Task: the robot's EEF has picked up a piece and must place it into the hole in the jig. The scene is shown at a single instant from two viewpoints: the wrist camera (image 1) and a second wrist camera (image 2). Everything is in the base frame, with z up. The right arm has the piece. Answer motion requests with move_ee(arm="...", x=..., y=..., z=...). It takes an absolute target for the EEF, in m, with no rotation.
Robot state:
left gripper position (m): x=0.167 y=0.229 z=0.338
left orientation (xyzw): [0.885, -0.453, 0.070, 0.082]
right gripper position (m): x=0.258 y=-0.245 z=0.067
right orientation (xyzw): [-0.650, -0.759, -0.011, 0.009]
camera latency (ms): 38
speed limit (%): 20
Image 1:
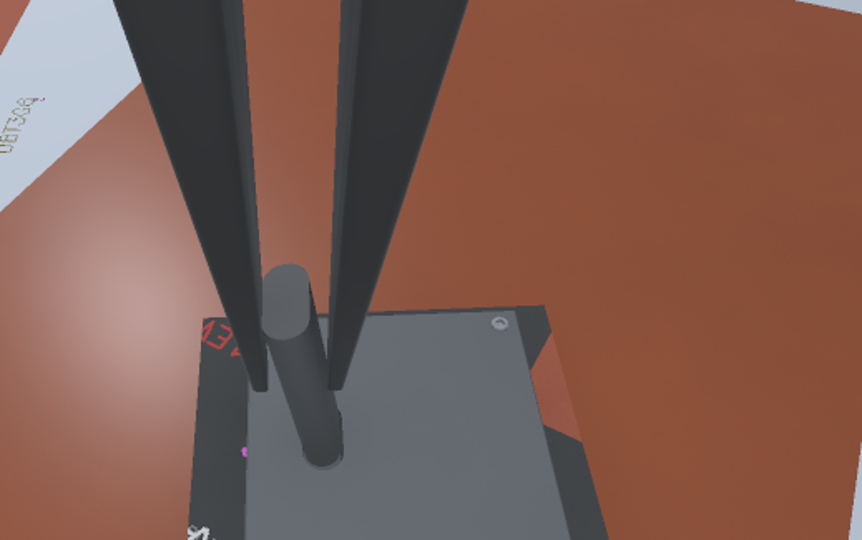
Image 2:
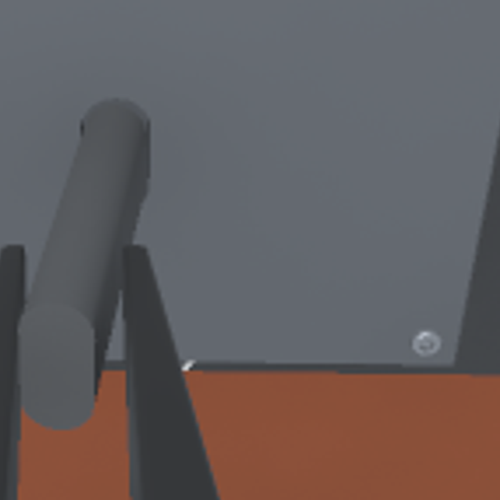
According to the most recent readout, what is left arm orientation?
[0.885, -0.453, 0.070, 0.082]
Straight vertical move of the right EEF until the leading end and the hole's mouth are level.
move_ee(arm="right", x=0.258, y=-0.245, z=0.066)
